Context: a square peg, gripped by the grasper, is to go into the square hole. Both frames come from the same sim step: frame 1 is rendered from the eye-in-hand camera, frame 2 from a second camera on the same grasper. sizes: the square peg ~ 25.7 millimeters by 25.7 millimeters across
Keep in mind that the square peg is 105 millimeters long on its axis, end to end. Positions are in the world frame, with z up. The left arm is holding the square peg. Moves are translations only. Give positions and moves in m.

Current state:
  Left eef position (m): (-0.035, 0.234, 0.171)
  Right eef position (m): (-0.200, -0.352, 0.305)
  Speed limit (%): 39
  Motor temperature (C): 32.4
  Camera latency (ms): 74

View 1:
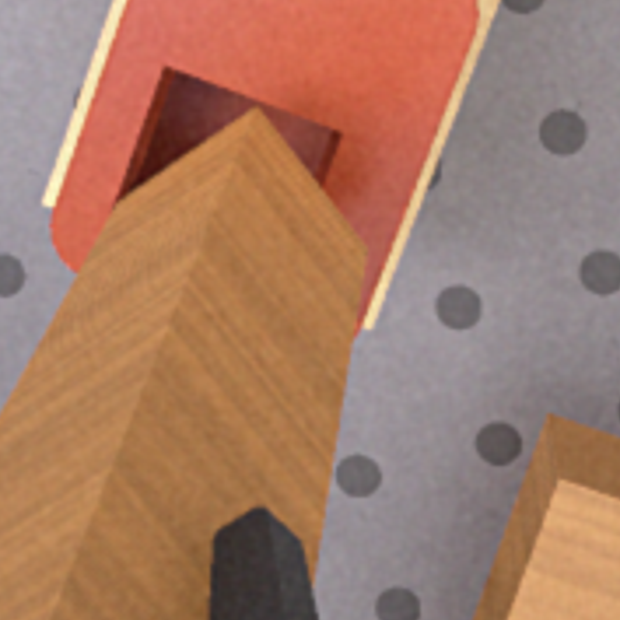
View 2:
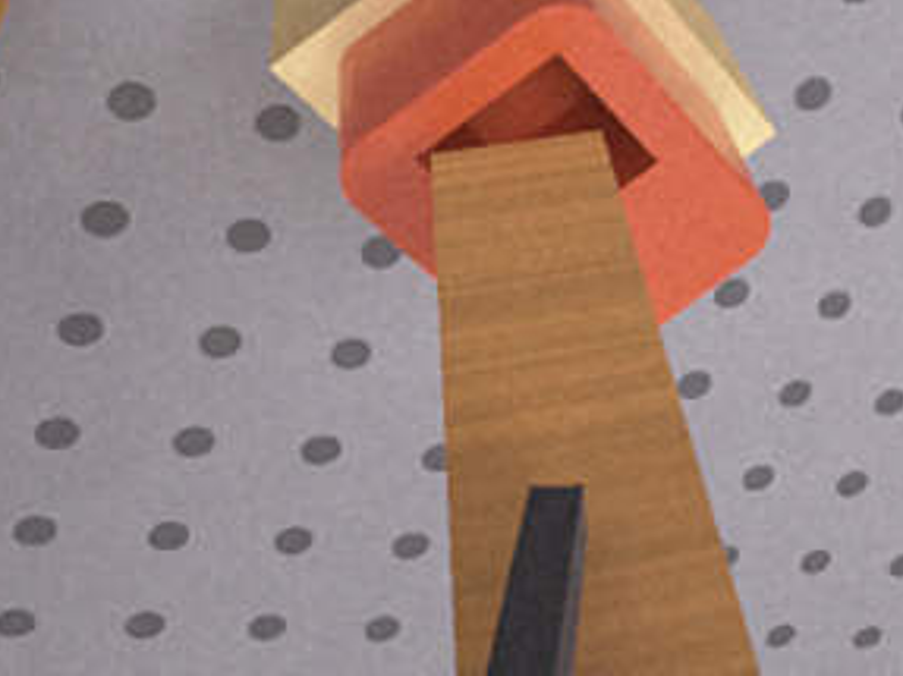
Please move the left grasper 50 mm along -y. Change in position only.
(0.000, -0.050, 0.000)
